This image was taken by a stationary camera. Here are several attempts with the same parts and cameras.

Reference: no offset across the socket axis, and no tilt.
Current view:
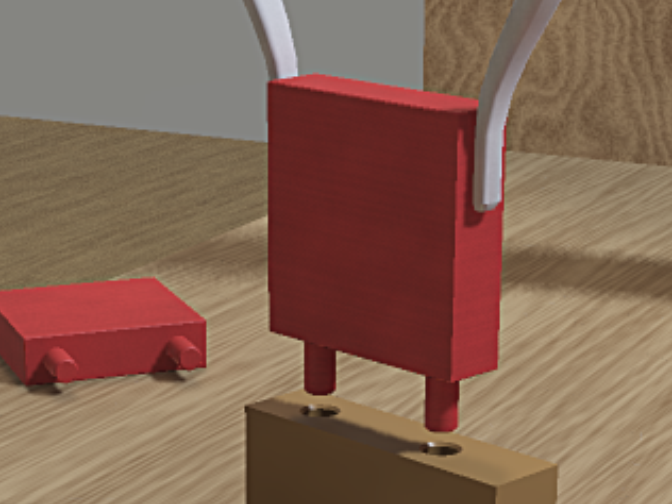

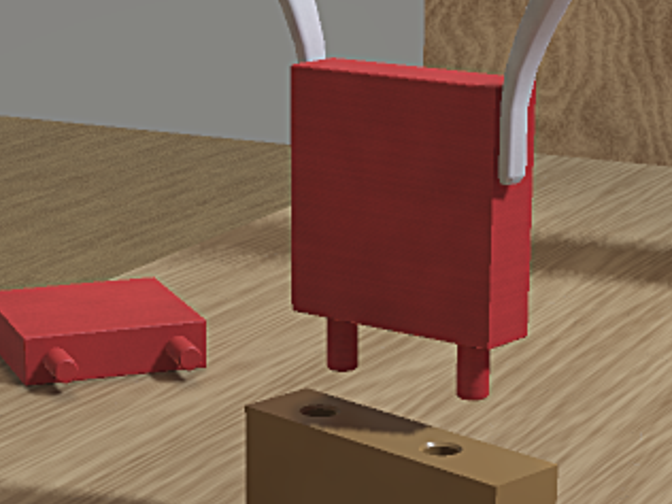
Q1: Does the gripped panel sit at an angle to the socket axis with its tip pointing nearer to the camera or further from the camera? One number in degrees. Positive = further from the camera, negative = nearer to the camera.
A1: -1

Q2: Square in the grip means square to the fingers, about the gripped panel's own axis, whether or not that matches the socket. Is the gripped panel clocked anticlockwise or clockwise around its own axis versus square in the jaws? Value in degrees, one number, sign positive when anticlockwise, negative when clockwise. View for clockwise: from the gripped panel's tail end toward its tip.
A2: +6

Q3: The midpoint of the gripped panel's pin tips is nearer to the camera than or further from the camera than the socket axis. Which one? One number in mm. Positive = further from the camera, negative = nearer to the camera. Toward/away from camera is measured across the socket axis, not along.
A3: +18

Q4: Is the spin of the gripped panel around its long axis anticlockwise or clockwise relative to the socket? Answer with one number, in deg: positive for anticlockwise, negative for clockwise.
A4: +6

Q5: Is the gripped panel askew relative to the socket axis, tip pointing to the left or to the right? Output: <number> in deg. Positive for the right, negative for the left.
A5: 0
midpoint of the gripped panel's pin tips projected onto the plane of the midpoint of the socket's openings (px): [405, 408]

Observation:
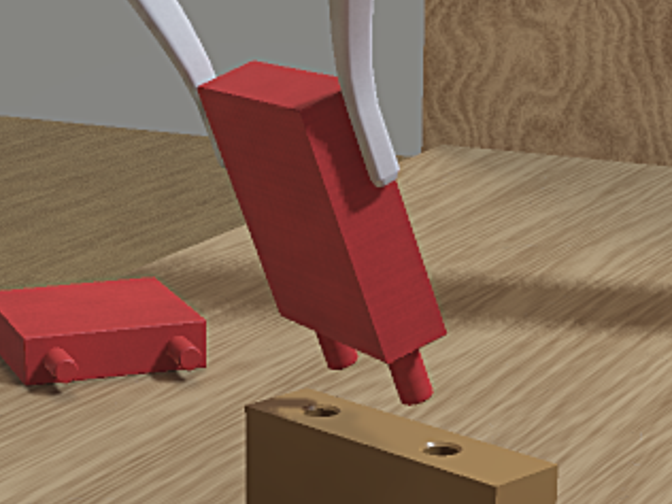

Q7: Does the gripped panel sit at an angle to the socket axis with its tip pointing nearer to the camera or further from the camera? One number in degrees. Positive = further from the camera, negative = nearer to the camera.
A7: +5

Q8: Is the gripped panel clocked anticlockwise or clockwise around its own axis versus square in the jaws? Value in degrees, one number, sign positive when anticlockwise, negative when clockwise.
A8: -9

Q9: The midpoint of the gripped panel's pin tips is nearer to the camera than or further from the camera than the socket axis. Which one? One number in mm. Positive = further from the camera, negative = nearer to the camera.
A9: 0

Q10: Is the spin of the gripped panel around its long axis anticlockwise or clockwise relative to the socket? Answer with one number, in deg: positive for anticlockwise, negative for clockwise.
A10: -19

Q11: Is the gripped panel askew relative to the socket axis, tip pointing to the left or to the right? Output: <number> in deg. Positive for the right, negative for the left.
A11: +19
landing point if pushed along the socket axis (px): [378, 429]

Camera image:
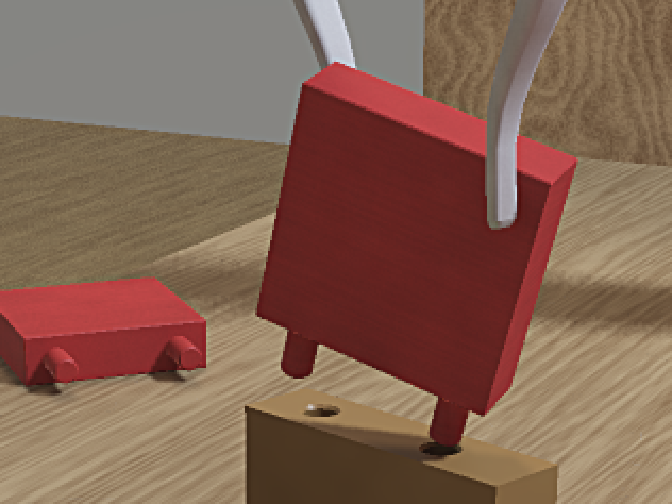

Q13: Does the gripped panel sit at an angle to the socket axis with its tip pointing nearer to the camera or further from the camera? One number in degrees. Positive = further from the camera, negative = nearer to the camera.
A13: +16

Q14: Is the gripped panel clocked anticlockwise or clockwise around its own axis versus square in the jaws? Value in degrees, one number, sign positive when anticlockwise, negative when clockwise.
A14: +27

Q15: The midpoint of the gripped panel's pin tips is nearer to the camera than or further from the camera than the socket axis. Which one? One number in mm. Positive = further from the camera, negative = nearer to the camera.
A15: -2

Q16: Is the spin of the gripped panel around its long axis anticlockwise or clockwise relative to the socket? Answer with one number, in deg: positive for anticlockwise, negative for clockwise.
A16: +20

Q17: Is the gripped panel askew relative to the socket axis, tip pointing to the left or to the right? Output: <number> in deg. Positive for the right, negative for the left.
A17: -11
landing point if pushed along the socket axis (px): [369, 432]

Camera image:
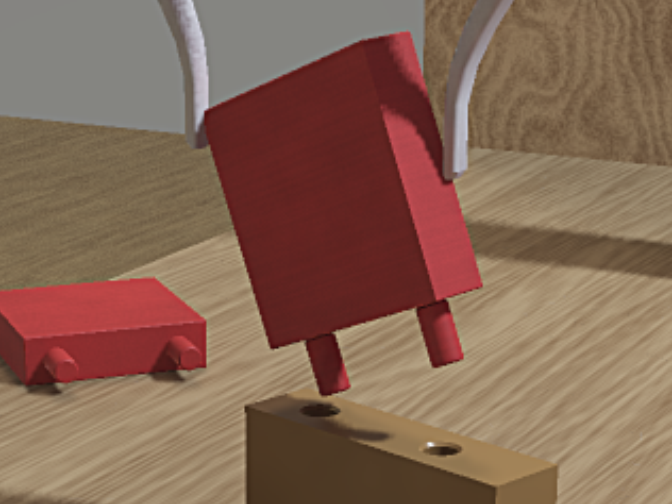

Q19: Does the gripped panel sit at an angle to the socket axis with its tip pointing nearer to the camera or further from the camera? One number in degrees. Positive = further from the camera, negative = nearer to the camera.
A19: -15

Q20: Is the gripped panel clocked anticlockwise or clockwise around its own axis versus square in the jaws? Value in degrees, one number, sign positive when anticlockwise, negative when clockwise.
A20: -15

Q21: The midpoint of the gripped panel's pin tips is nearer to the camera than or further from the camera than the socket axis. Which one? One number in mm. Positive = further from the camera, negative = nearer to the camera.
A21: +4

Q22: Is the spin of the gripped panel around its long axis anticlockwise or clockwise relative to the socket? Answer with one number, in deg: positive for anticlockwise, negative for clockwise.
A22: 0

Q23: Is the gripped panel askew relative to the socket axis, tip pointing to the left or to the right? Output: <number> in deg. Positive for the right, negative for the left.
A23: +17
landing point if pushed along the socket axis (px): [389, 424]

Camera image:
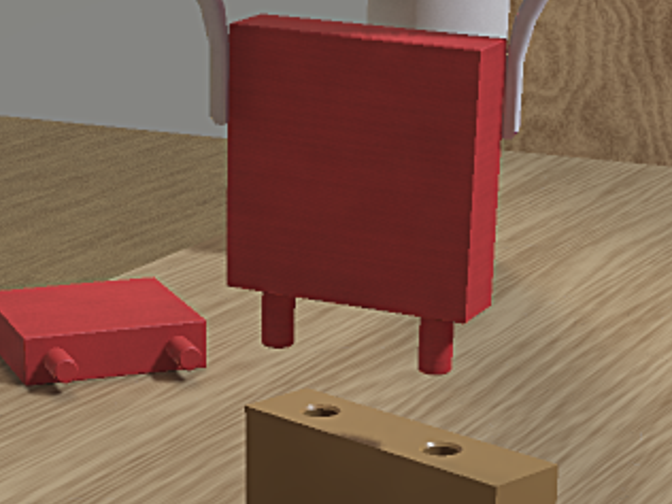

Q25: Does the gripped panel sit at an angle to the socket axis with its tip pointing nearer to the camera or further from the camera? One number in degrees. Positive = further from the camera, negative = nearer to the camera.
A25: +2

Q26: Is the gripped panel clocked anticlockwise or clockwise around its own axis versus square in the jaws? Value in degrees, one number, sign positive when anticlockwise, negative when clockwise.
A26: -18

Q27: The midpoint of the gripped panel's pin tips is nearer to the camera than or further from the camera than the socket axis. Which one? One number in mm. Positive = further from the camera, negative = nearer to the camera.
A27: -7

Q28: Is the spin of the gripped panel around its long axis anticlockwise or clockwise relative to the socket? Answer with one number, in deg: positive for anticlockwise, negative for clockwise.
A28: +20

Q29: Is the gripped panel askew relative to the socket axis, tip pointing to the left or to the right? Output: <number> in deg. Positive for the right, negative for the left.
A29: -1
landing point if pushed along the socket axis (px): [354, 437]

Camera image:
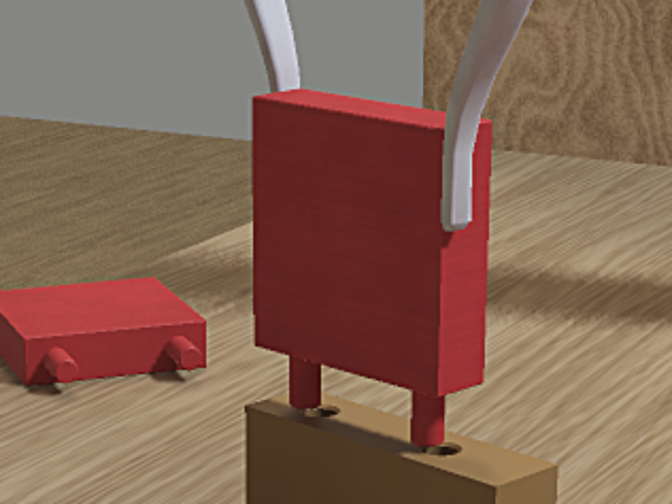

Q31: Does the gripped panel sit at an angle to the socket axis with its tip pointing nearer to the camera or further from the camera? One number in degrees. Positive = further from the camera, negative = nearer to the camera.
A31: 0

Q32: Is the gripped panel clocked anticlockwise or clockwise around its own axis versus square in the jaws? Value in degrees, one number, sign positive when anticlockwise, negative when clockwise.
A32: +10

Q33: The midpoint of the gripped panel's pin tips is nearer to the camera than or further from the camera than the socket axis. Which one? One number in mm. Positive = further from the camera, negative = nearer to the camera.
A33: -1

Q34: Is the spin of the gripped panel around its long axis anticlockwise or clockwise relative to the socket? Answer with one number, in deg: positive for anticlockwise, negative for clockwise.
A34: +1

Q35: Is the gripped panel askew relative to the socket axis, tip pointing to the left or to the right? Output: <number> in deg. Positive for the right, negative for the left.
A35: 0
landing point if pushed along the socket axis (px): [364, 429]

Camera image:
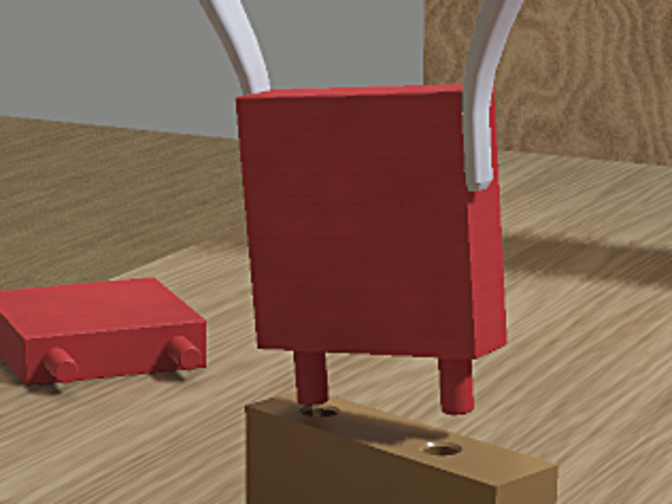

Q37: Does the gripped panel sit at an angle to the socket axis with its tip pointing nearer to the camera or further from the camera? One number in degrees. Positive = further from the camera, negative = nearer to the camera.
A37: -4

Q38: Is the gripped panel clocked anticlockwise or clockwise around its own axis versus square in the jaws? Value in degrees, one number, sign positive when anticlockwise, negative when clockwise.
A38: +10

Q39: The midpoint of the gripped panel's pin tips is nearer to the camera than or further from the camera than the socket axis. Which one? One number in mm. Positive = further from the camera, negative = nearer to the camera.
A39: +5

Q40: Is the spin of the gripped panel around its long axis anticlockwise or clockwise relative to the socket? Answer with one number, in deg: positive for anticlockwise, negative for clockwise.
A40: +14

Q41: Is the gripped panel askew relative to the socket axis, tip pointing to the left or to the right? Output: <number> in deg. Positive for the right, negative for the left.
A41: +5
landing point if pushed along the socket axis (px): [383, 423]
